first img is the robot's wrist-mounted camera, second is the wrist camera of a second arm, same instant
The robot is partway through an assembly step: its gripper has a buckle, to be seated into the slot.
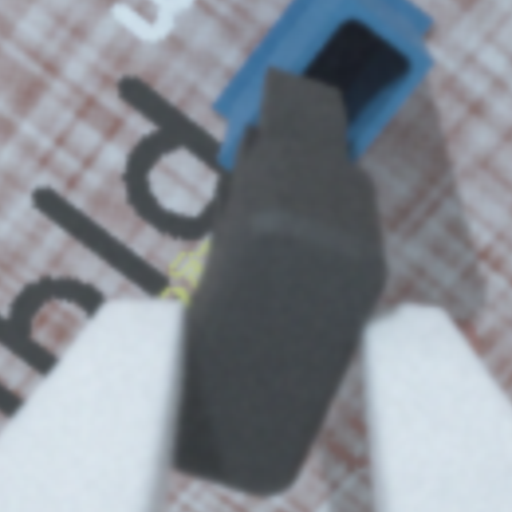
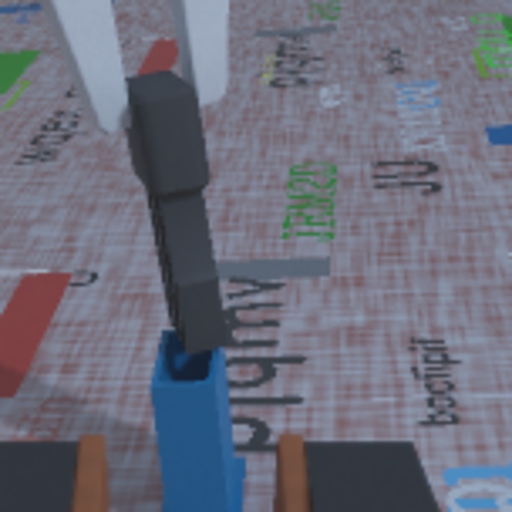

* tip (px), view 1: (276, 149)
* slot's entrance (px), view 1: (325, 112)
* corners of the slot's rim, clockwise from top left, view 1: (349, 11), (418, 64), (302, 209), (234, 159)
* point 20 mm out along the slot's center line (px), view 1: (329, 158)
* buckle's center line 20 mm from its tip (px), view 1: (274, 225)
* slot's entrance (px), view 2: (187, 355)
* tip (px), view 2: (198, 334)
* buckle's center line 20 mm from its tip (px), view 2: (180, 230)
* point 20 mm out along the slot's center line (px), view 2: (175, 252)
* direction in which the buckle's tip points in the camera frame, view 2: [0.16, 0.90, 0.40]
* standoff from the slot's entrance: 1.0 mm
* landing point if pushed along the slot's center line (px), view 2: (199, 339)
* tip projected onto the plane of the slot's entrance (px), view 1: (277, 147)

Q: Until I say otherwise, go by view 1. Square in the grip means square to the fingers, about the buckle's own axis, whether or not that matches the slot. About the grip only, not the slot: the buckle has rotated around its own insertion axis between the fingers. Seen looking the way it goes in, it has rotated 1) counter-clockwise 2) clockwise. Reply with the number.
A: 2

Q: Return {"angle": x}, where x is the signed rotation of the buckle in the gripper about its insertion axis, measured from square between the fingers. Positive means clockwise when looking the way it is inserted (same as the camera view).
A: {"angle": 19}

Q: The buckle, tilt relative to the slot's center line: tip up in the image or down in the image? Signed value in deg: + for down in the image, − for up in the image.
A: -6

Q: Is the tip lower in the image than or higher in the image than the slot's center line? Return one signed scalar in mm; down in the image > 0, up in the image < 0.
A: 3.7

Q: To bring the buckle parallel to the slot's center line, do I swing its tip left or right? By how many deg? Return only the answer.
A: 1° right

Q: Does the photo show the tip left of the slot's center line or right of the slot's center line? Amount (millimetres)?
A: 4.9 mm left

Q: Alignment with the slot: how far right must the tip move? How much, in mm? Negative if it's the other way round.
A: 4.9

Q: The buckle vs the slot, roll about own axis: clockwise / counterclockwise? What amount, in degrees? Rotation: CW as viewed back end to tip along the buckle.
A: 17° counterclockwise

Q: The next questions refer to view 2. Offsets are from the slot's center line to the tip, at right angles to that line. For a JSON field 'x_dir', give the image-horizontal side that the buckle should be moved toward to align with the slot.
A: left
